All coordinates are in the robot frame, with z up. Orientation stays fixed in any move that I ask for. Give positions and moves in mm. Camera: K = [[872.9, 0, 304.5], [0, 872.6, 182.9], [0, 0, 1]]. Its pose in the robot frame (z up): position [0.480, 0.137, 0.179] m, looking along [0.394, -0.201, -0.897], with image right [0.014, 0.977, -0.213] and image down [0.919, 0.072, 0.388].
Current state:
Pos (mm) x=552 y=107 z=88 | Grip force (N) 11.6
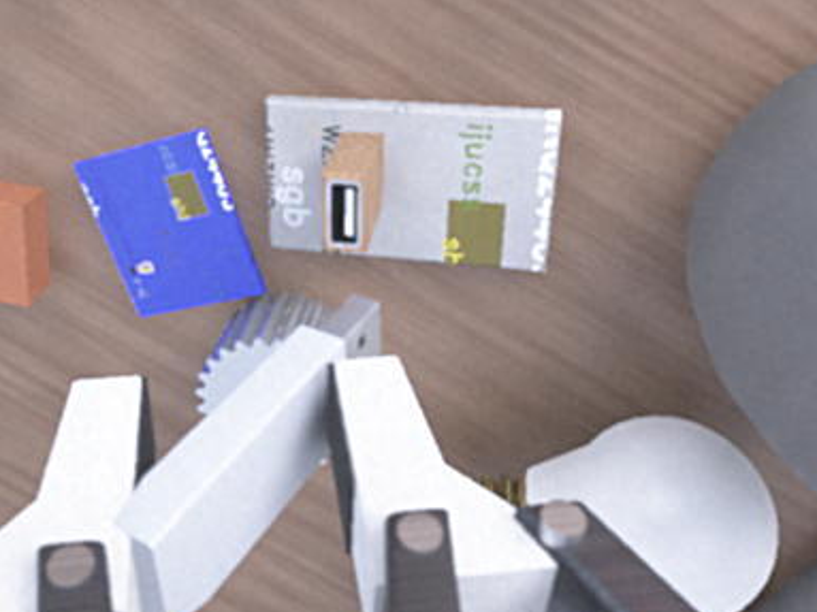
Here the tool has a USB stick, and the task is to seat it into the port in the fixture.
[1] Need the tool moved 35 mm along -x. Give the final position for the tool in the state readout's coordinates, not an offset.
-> x=517 y=107 z=88

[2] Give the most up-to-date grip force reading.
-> 11.6 N

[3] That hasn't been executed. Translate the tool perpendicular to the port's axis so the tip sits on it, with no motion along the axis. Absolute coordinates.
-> x=552 y=96 z=88
